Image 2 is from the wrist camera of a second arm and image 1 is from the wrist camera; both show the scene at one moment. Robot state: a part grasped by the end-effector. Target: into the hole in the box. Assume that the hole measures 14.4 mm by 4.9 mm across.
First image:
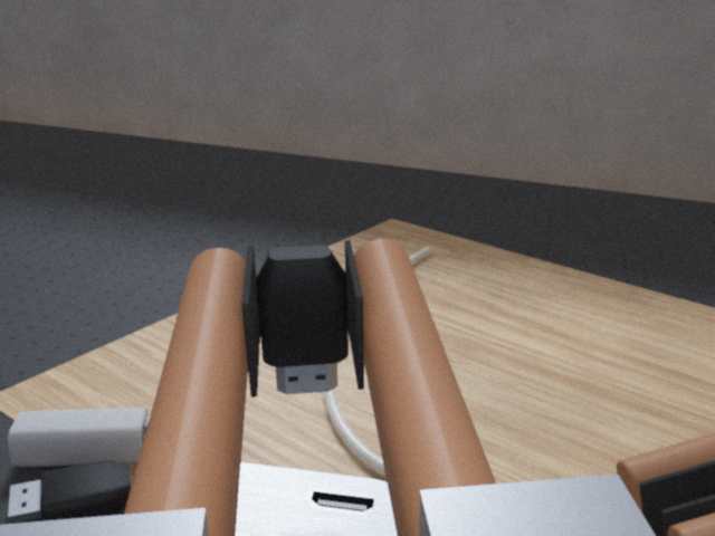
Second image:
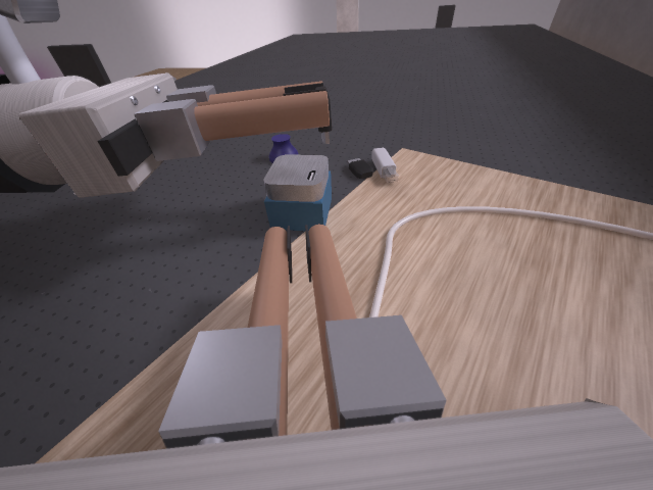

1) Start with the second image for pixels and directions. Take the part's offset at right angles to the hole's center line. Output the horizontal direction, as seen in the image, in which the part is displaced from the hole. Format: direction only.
right

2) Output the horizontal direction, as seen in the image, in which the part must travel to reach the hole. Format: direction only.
left

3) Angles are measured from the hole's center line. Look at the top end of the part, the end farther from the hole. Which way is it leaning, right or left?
Left

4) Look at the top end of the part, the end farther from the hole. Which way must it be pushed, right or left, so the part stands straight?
Right

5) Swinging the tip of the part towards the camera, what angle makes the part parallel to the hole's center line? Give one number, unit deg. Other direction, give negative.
-4

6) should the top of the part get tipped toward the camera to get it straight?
yes

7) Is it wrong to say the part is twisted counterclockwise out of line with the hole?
No

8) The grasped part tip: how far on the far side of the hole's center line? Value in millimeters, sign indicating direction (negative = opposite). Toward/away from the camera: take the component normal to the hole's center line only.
8

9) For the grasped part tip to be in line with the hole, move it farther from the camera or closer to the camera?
closer

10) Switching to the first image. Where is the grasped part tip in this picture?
(307, 388)

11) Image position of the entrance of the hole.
(342, 502)

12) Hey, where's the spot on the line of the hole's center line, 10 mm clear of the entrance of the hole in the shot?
(343, 466)

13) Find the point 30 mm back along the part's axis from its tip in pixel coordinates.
(300, 271)

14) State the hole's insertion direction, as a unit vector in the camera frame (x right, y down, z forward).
[-0.04, 0.92, 0.40]

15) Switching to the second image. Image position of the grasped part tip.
(325, 140)

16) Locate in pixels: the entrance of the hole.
(311, 175)

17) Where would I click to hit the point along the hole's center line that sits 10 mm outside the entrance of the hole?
(310, 163)

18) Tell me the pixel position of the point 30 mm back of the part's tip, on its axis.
(321, 95)

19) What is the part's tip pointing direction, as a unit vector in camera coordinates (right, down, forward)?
[0.10, 0.78, 0.61]

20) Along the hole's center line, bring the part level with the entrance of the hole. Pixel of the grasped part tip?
(327, 168)

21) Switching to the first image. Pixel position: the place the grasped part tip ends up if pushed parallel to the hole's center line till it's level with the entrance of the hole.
(306, 466)
